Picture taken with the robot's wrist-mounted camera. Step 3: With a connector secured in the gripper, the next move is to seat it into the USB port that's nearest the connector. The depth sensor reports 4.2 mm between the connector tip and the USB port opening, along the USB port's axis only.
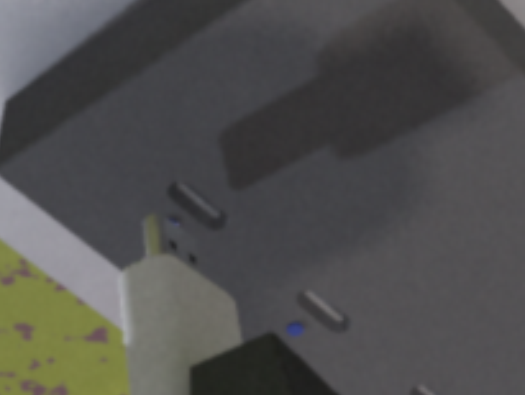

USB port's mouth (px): x=198, y=206
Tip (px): x=169, y=230
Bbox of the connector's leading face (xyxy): [142, 212, 195, 247]
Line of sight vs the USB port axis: 46.1°
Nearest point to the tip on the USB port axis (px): x=197, y=235
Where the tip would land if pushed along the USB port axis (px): x=170, y=201
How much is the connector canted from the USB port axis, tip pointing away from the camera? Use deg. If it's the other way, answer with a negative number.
-9.2
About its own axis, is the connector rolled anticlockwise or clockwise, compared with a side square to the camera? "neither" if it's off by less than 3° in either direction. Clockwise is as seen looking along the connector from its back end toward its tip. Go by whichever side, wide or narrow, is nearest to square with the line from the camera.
Anticlockwise
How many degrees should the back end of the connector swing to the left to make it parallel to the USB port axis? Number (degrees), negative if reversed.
+8.3
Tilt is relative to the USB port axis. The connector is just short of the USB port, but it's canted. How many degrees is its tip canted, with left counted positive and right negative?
+8.3°
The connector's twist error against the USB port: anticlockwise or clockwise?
The twist error is clockwise.
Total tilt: 12.4°
